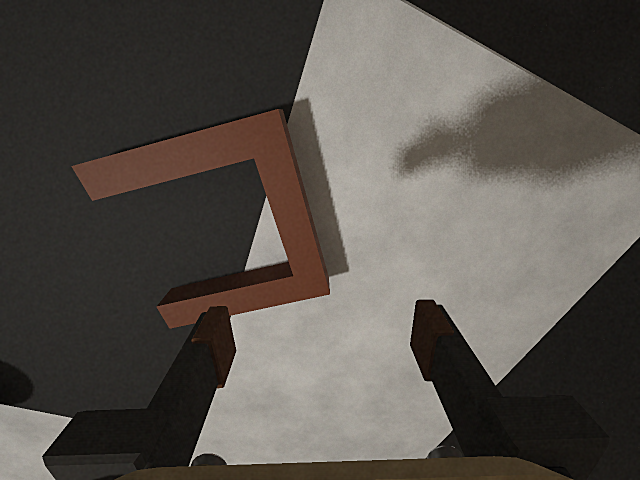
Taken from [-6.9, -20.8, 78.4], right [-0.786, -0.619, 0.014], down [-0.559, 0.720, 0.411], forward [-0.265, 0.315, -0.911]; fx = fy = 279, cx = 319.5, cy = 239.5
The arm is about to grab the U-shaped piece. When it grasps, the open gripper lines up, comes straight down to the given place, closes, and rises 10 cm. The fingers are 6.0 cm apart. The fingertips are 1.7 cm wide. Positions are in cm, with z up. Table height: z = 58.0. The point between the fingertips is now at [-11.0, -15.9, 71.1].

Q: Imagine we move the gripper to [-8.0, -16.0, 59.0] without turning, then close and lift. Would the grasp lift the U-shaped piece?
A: Yes.

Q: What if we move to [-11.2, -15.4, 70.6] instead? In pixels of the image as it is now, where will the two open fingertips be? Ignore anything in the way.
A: [233, 330] and [401, 324]

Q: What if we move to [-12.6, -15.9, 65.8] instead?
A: [287, 272] and [402, 269]
